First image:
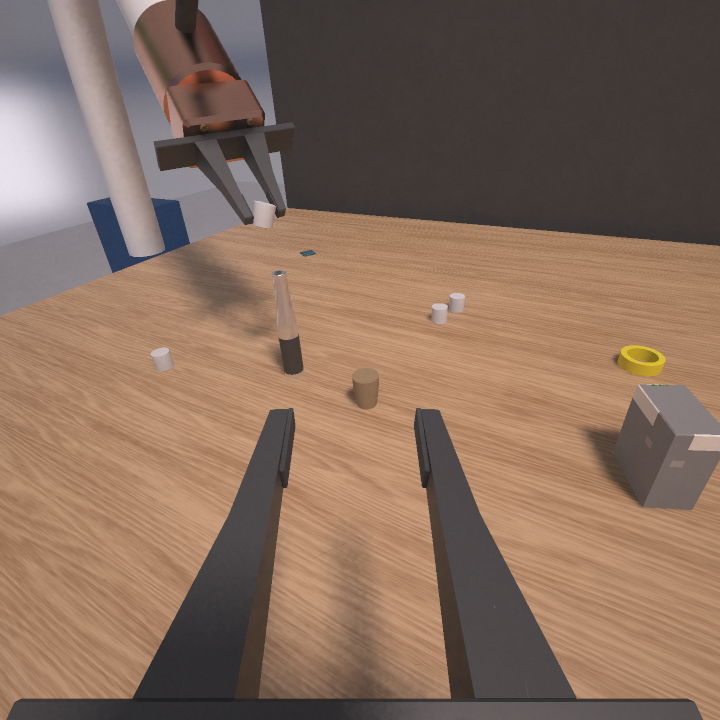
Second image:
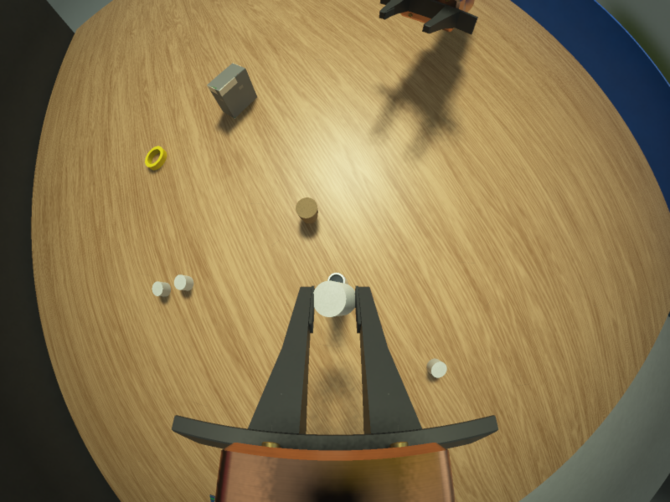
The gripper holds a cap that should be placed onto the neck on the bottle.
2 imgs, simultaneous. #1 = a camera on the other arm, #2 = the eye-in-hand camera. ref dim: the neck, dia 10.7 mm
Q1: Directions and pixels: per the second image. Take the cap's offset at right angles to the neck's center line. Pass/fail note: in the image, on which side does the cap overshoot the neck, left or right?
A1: Right
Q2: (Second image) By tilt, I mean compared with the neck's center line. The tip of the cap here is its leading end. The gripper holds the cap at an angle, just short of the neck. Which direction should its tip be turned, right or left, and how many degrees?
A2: Left, 20 degrees
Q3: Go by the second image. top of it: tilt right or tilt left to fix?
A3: right
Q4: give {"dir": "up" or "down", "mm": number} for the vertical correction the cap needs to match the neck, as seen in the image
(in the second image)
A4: {"dir": "up", "mm": 10.8}
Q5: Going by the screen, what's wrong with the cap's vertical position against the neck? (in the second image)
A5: It's low
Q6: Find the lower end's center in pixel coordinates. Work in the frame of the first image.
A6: [261, 226]
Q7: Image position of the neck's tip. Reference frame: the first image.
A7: [278, 272]
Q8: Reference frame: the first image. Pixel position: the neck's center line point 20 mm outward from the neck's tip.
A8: [274, 246]
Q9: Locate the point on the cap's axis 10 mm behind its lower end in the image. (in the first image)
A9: [263, 211]
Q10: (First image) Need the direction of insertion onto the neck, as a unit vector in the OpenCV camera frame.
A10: [0.06, 0.85, 0.53]
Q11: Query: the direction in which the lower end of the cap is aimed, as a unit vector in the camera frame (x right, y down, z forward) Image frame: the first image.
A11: [-0.24, 0.90, 0.36]
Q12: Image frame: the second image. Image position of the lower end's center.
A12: [341, 299]
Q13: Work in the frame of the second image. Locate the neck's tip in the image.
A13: [336, 281]
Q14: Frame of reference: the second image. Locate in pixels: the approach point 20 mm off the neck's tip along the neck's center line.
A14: [335, 278]
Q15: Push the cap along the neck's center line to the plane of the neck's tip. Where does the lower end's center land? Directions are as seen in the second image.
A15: [342, 299]
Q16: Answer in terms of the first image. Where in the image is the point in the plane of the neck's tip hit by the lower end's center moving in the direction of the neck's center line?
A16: [268, 269]
